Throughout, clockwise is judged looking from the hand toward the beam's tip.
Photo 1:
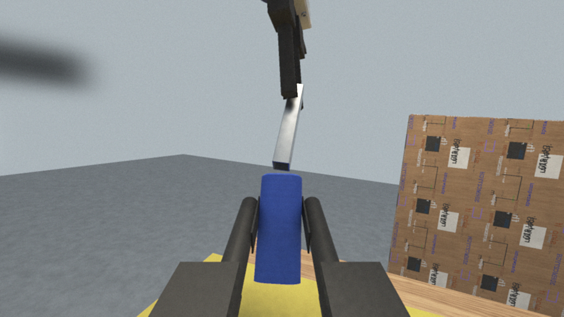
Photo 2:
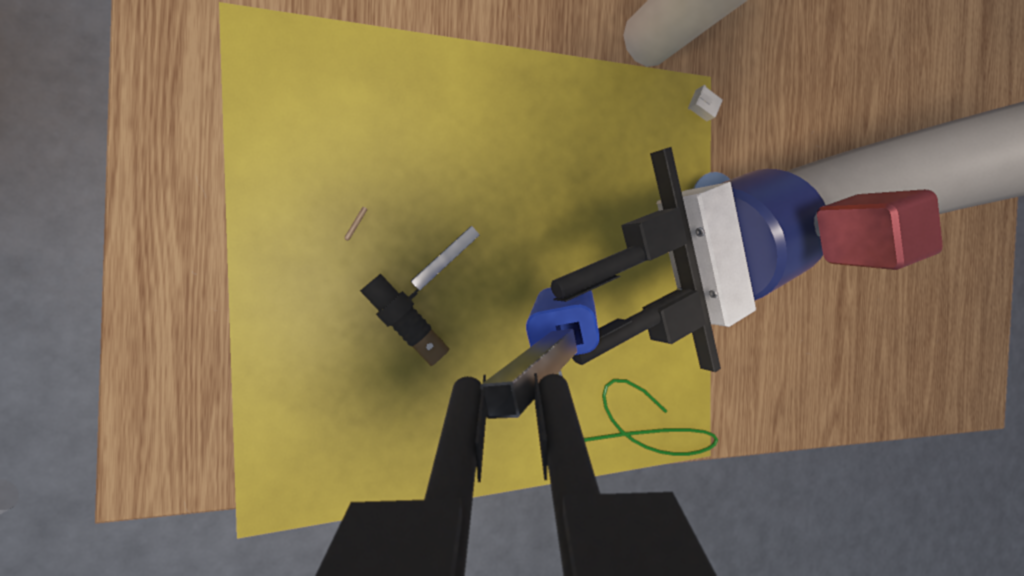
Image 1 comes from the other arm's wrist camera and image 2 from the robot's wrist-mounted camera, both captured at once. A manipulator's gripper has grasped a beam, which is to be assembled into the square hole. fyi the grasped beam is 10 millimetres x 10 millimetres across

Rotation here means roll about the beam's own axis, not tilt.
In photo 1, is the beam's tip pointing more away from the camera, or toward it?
Toward
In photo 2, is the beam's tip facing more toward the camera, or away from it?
Away
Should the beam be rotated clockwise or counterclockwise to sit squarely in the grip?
Clockwise
